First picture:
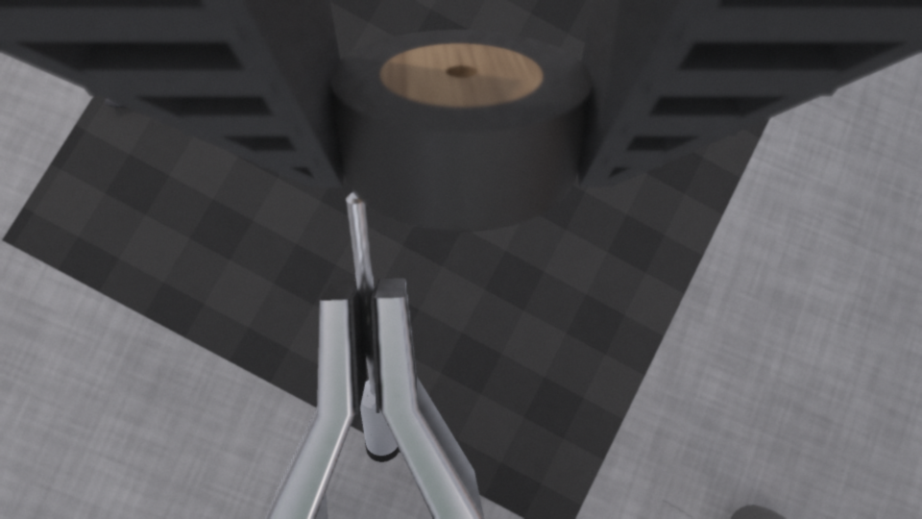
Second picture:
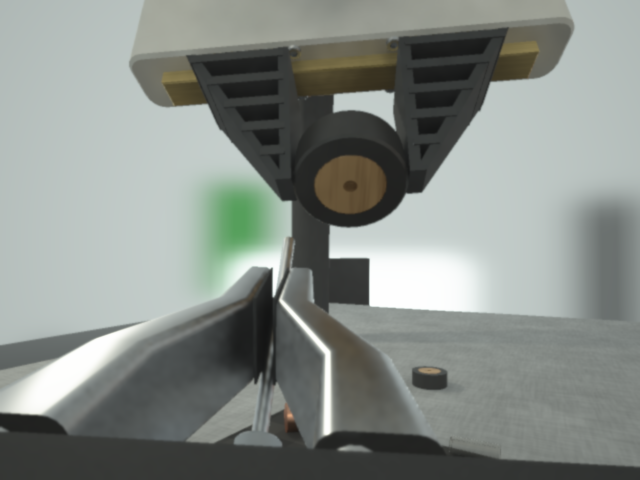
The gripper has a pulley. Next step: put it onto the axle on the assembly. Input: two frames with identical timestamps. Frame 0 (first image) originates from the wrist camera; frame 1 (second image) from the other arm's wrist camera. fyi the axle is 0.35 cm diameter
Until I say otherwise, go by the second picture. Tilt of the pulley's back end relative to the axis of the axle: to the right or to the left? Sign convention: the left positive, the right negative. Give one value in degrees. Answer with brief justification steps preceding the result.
Leading end at [350, 186]
10 mm back along its center line: [349, 167]
If it were straight, that would be at [350, 167]
The difference has a component of 0.8 px to the left
At about 3.09 px/mm, that's 0.8 / 3.09 = 0.3 mm
Its back end leans asin(0.3 / 10) = 2° that way, so its leading end points to the right
Final answer: +2
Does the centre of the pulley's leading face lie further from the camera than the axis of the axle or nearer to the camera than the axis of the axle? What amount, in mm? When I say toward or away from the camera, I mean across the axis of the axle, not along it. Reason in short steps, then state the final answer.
The second picture: leading end at [350, 186], axle at [289, 239]
The first picture: leading end at [460, 165], axle at [355, 195]
Let g be the gap along the axis, d the offset away from the second picture's camera, and s the offset to the right in the second picture
s ≈ 17.3 mm
In the second picture it looks 18.8 mm out along the axis: 0.69 g - 0.72 d + 0.07 s = 18.8
In the first picture it looks 3.3 mm out along the axis: 0.83 g + 0.55 d - 0.03 s = 3.3
Solving: g = 12.7 mm, d = -12.2 mm
Final answer: 12.2 mm nearer
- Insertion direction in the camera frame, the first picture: [-0.03, 0.76, 0.65]
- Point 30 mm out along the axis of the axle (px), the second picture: [298, 181]
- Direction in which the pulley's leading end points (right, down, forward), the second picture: [-0.03, 0.69, -0.73]
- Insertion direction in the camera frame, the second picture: [-0.05, 0.69, -0.73]
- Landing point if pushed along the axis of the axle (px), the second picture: [350, 212]
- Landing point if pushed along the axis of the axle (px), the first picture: [457, 229]
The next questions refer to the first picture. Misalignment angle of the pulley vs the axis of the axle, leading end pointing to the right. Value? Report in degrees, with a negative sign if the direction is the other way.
+1
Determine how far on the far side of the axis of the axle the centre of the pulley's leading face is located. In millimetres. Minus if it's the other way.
-11.5
